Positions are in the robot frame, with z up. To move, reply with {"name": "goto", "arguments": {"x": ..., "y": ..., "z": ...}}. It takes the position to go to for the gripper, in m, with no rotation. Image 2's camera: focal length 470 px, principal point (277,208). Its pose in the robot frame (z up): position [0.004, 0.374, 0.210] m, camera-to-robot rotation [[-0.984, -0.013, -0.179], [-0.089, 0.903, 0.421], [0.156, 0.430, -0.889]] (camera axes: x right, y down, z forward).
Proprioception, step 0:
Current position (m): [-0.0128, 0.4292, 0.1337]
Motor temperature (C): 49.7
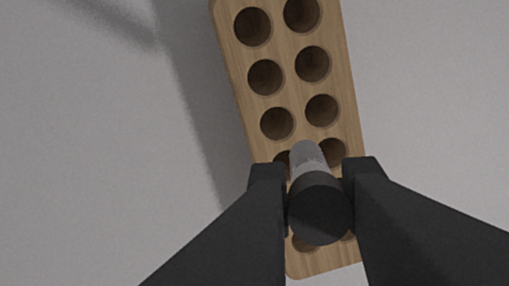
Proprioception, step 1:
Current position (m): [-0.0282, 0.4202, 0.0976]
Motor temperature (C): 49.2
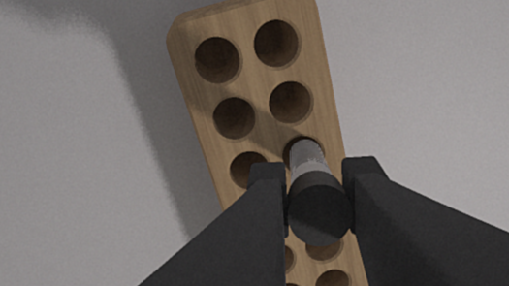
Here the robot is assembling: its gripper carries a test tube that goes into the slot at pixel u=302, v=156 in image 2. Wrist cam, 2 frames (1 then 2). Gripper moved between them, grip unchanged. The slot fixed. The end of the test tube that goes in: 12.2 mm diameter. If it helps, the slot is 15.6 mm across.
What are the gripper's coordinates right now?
[-0.0282, 0.4202, 0.0976]
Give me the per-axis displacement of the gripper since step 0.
[-0.0154, -0.0090, -0.0361]
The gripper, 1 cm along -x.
{"name": "goto", "arguments": {"x": -0.0382, "y": 0.4202, "z": 0.0976}}
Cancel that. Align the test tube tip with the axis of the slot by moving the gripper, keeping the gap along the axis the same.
{"name": "goto", "arguments": {"x": -0.0275, "y": 0.4210, "z": 0.0976}}
